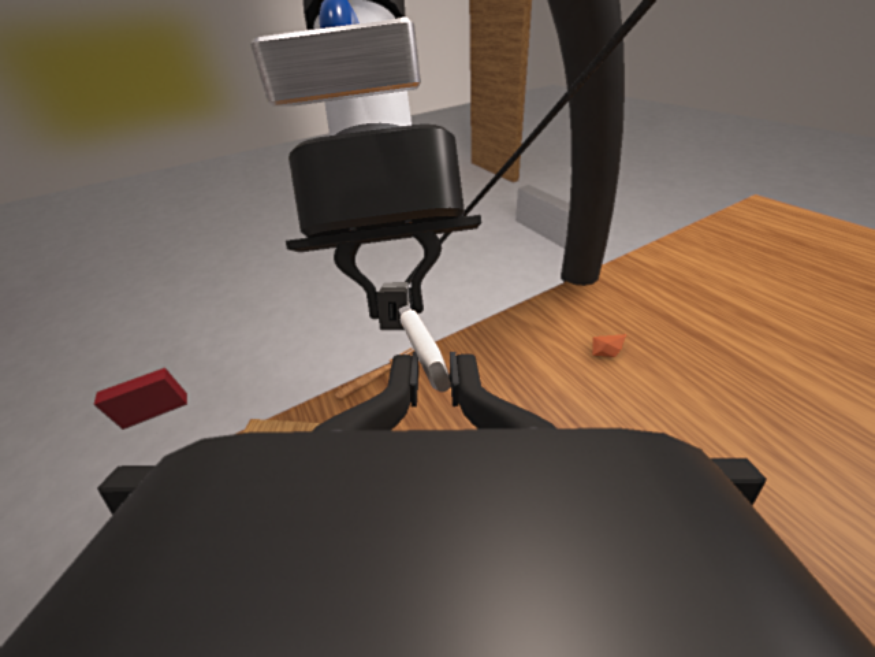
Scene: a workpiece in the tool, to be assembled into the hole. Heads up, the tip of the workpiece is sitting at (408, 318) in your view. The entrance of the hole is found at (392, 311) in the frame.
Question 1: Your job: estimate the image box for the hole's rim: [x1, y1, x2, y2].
[387, 301, 396, 321]
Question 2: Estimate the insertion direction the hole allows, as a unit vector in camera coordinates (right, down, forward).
[-0.01, -0.29, 0.96]
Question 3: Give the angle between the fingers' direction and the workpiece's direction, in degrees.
15.6°
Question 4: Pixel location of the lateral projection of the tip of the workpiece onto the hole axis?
(377, 351)
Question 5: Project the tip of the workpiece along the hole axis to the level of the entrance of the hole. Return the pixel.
(414, 286)
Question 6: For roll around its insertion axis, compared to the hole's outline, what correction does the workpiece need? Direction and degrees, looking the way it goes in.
Clockwise 21.1°
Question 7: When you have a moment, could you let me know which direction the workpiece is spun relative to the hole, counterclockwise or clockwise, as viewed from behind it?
Counterclockwise
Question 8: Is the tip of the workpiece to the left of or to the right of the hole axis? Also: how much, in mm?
Right, 9 mm
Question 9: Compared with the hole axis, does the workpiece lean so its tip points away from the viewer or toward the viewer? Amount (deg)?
0.0°
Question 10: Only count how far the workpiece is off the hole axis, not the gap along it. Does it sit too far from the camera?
No.
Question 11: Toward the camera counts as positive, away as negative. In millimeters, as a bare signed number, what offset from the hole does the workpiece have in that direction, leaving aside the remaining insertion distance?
19
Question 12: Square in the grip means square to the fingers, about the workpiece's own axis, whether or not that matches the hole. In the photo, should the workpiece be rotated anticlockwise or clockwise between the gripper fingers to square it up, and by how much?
It should be rotated 20.4° clockwise between the fingers.
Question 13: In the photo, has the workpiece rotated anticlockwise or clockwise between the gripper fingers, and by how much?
It has rotated 20.4° anticlockwise between the fingers.
